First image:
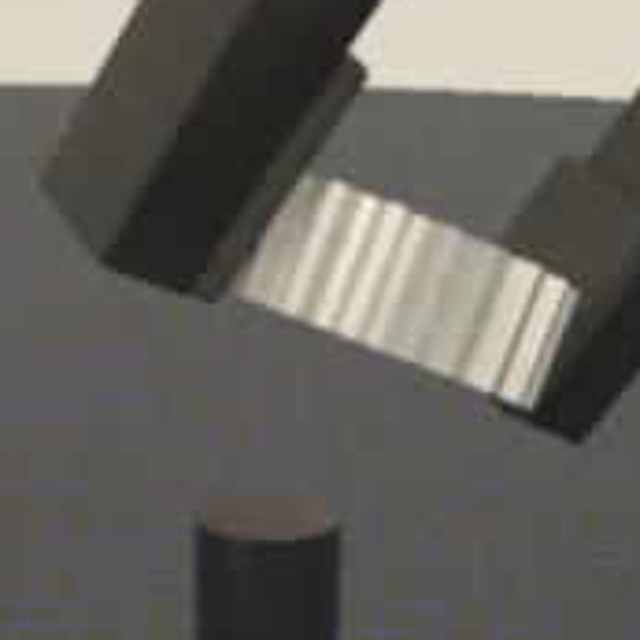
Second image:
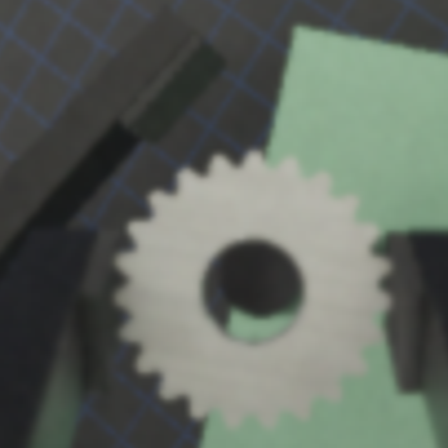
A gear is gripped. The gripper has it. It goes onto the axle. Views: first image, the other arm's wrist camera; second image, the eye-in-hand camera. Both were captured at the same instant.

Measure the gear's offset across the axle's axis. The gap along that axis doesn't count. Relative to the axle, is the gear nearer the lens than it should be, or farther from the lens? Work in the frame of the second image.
Nearer

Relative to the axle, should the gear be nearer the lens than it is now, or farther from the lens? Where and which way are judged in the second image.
Farther

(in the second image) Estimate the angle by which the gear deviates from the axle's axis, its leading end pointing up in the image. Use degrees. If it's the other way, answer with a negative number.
2

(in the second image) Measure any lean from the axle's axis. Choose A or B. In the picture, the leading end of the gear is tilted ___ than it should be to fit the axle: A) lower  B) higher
B

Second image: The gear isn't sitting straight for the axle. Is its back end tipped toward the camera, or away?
Toward
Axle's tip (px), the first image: [268, 512]
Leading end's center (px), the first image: [341, 334]
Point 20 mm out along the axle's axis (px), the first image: [275, 209]
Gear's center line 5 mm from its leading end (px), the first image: [370, 261]
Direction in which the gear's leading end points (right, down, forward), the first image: [-0.36, 0.91, 0.19]
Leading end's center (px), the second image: [252, 288]
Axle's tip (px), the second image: [259, 274]
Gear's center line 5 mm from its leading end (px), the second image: [252, 290]
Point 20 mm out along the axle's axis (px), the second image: [173, 275]
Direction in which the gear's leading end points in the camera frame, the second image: [0.00, 0.10, 1.00]
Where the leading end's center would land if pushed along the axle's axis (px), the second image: [298, 286]
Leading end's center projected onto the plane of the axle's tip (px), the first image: [336, 505]

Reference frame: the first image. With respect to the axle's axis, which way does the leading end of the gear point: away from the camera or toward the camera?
Toward

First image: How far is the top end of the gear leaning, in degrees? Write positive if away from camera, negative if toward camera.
+15°

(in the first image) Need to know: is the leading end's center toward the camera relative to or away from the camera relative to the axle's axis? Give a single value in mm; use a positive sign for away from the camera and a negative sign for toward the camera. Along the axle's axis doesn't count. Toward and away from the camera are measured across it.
1.7

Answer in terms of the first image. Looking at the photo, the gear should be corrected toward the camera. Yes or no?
Yes
